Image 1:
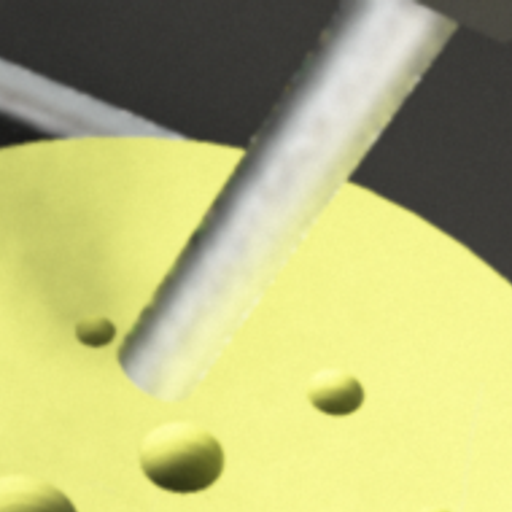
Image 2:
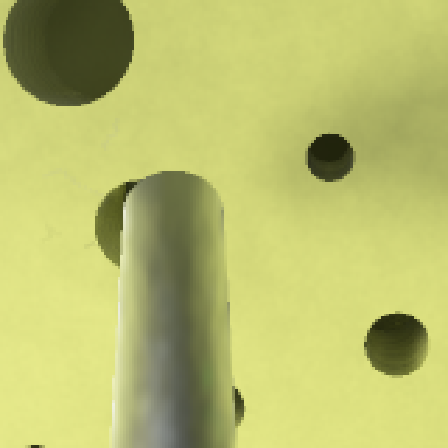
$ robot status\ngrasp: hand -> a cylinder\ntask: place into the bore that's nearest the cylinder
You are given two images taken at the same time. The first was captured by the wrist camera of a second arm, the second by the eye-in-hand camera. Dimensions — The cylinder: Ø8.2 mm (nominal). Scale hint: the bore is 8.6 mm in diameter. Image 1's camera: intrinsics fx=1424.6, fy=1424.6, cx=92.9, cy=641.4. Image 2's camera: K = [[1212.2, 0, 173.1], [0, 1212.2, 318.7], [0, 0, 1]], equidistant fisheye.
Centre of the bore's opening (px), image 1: (181, 458)
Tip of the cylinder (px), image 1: (155, 369)
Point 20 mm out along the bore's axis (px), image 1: (202, 320)
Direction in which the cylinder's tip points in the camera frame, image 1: [-0.45, 0.56, 0.70]
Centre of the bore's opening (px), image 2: (141, 227)
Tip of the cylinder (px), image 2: (173, 212)
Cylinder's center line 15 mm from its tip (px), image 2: (173, 328)
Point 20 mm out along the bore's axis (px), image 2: (102, 269)
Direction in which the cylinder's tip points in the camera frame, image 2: [0.00, -0.63, 0.78]
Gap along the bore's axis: 9.0 mm
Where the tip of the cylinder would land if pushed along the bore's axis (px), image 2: (185, 198)
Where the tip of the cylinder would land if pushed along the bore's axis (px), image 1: (149, 427)

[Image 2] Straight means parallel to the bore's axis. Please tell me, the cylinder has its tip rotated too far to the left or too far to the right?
Too far to the left.

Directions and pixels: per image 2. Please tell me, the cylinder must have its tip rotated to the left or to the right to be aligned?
To the right.

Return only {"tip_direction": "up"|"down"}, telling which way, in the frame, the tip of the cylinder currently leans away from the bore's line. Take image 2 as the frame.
{"tip_direction": "up"}

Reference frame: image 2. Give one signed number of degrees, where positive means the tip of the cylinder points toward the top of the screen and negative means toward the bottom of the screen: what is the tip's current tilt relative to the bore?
26

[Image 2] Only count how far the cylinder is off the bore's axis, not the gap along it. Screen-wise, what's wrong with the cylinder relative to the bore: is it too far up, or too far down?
It's too far up on the screen.

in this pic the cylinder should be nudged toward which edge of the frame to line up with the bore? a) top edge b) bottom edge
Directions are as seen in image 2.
b

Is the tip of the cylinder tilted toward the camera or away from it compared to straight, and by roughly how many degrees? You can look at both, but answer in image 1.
Toward the camera, 13°

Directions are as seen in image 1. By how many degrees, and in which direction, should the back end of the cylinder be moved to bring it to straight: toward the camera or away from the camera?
13°, toward the camera
